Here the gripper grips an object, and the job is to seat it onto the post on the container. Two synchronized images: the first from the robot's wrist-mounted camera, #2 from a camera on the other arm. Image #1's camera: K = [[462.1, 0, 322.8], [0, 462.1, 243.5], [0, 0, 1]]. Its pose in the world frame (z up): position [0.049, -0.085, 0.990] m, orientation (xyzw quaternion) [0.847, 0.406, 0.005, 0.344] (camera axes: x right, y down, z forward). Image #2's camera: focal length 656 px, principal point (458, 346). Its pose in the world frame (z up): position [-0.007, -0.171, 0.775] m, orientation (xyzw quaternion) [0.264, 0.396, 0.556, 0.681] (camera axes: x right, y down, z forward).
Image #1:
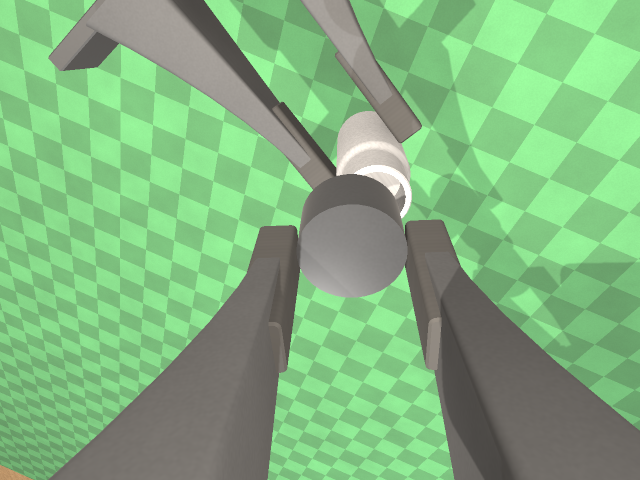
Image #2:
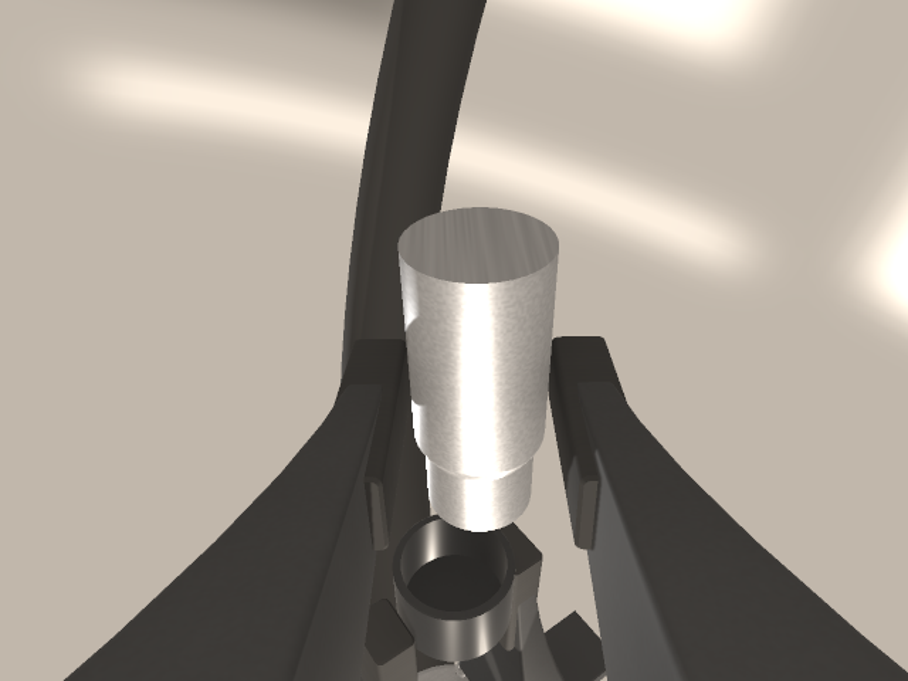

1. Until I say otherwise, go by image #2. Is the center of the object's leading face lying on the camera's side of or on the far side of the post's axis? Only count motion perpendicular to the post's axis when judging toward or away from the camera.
camera's side

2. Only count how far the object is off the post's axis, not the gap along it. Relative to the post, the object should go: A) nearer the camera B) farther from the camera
B

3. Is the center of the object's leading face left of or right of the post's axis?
left

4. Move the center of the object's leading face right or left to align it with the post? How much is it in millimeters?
right, 5.8 mm

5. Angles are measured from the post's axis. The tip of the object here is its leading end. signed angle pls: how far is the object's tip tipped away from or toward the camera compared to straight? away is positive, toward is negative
-2°

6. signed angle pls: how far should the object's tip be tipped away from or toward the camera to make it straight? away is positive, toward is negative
+2°

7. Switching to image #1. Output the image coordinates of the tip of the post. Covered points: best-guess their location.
(376, 199)

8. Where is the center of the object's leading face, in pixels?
(350, 218)

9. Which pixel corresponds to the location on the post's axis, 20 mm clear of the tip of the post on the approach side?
(381, 230)

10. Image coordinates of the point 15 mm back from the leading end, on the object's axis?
(351, 248)

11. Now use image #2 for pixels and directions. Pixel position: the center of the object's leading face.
(453, 561)

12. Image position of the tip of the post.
(479, 490)

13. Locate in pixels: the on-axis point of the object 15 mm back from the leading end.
(454, 599)

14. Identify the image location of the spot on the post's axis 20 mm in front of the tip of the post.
(479, 549)

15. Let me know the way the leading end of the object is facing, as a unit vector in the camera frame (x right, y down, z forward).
[0.00, -0.78, -0.63]

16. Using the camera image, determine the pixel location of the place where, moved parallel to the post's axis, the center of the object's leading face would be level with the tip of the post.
(451, 513)

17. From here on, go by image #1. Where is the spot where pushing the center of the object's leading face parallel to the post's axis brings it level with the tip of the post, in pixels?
(349, 195)
